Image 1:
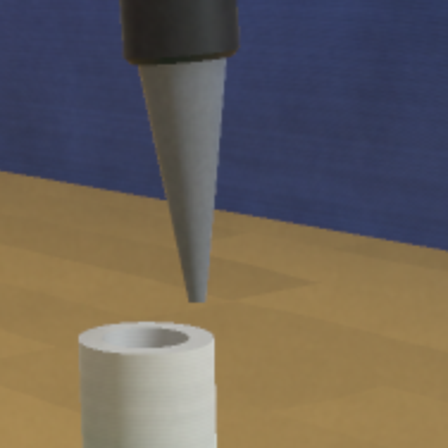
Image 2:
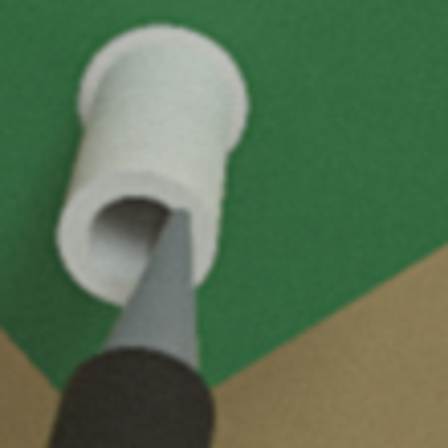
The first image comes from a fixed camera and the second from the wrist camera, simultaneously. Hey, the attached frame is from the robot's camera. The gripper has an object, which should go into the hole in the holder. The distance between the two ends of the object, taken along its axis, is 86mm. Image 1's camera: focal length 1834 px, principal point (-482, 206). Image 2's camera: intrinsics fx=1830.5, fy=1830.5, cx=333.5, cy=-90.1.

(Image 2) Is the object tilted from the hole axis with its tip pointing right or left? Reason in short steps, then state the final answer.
Tip at (181, 216)
30 mm back along its center line: (144, 383)
If it were straight, that would be at (158, 374)
The difference has a component of 11.8 px left
At about 10.35 px/mm, that's 11.8 / 10.35 = 1.1 mm
Its tail end leans asin(1.1 / 30) = 2° that way, so its tip points right
=> Right
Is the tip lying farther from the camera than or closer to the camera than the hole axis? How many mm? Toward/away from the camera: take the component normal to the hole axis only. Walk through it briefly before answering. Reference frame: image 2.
Image 2: tip at (181, 216), hole at (137, 239)
Image 1: tip at (197, 301), hole at (145, 337)
Let g be the gap along the axis, d the offset away from image 2's camera, and s the offset to the right in image 2
s ≈ 4.5 mm
In image 2 it looks -3.3 mm out along the axis: 0.52 g + 0.85 d - 0.02 s = -3.3
In image 1 it looks 4.9 mm out along the axis: 0.97 g + 0.04 d - 0.25 s = 4.9
Solving: g = 6.5 mm, d = -7.8 mm
=> Closer, 7.8 mm
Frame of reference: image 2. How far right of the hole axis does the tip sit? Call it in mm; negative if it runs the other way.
4.5
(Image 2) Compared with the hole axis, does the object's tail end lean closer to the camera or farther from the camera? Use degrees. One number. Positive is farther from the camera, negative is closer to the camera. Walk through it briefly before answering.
If it were straight, the object would be seen about 30° from end-on
It's seen about 33° from end-on
Its tail end leans 33 - 30 = 3° farther from the camera, so its tip points closer to the camera
=> 3
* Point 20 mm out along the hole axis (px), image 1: (140, 199)
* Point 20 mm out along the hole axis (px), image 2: (119, 337)
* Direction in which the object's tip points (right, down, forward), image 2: [0.04, -0.39, 0.92]
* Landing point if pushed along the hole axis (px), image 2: (185, 187)
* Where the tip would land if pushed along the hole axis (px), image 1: (198, 347)
